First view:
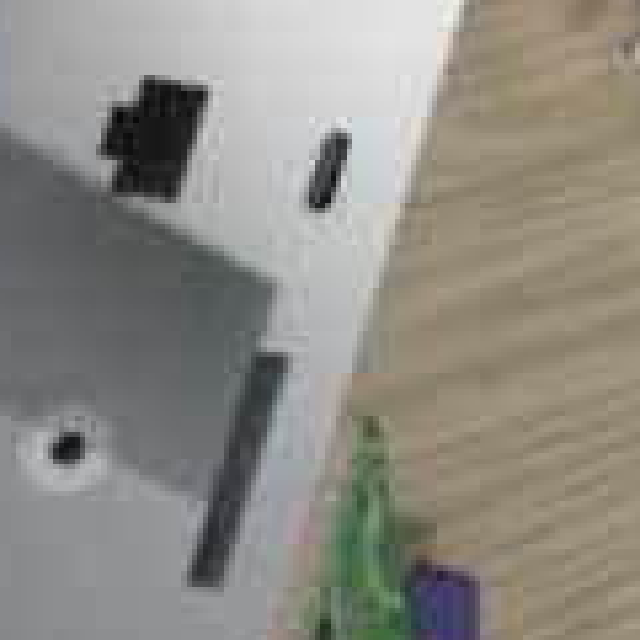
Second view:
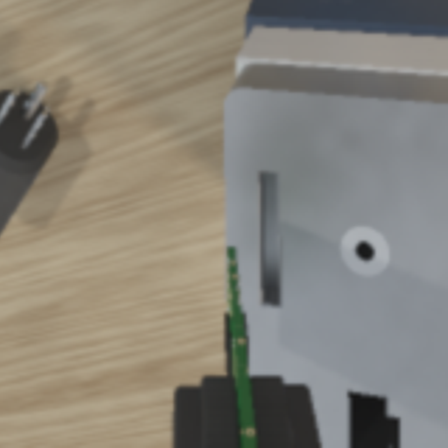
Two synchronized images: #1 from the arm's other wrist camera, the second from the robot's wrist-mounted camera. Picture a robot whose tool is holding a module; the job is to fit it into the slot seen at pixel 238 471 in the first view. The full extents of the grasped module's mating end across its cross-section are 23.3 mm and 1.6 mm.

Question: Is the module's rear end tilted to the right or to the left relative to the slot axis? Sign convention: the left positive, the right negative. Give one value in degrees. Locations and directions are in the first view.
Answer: 11
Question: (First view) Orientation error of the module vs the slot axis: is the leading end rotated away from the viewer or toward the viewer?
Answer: away
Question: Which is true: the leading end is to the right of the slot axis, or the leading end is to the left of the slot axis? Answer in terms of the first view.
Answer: right
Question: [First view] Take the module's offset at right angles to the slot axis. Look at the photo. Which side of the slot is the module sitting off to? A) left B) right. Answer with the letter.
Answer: B
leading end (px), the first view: (335, 536)
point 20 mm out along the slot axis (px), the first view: (285, 630)
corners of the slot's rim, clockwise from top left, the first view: (256, 351), (290, 357), (220, 590), (185, 587)
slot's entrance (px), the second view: (269, 239)
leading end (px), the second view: (231, 310)
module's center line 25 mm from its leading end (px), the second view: (241, 428)
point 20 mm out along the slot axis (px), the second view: (253, 302)
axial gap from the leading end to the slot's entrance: 1.48 cm
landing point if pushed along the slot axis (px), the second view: (245, 263)
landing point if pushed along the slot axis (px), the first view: (295, 429)
